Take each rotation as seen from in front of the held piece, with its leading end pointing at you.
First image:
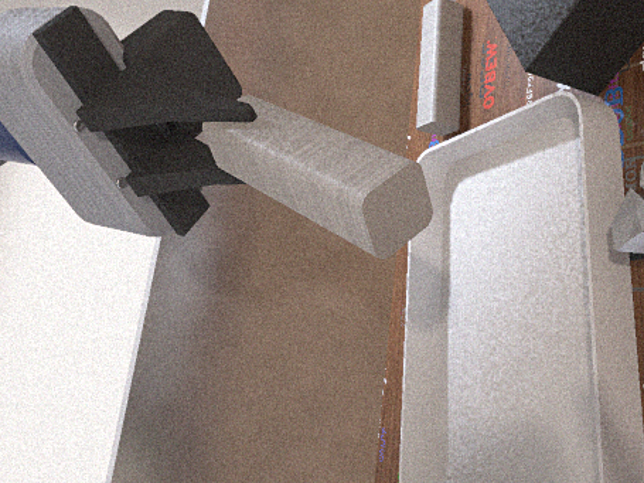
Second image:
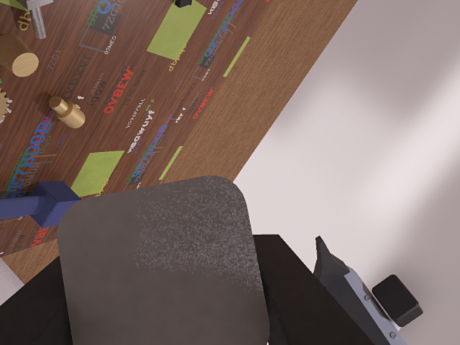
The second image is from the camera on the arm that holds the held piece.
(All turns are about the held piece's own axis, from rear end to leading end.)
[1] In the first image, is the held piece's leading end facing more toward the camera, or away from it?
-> Toward
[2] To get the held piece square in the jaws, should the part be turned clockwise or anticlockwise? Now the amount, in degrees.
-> 9° anticlockwise
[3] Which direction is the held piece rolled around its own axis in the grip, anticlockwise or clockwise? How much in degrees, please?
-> 9° clockwise
